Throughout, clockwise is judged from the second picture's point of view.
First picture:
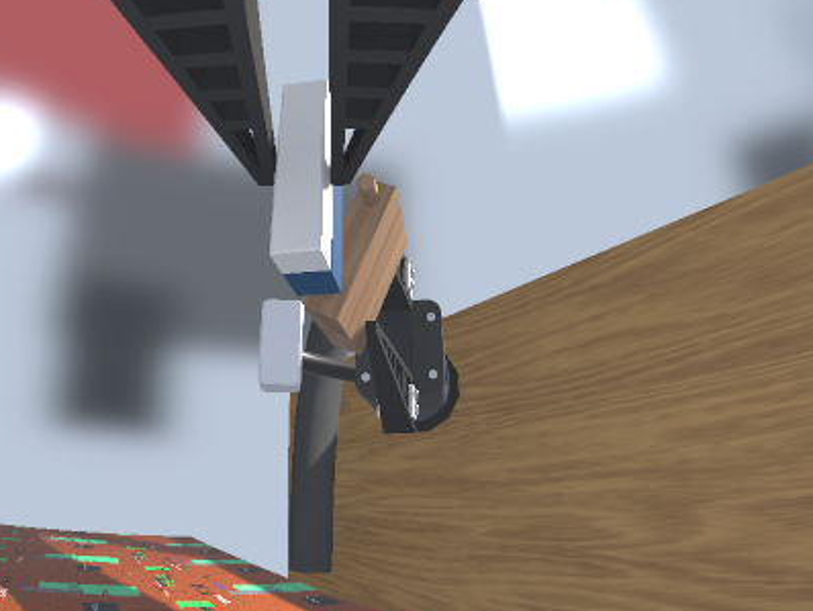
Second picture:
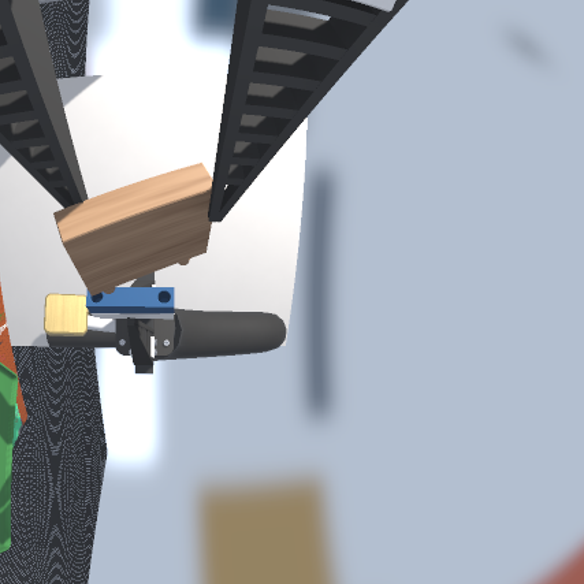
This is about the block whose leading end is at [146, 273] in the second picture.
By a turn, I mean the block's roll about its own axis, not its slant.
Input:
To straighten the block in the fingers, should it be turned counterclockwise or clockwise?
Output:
clockwise

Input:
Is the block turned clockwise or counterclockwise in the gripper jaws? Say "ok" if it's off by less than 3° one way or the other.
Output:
counterclockwise

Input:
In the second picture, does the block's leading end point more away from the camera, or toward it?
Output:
away
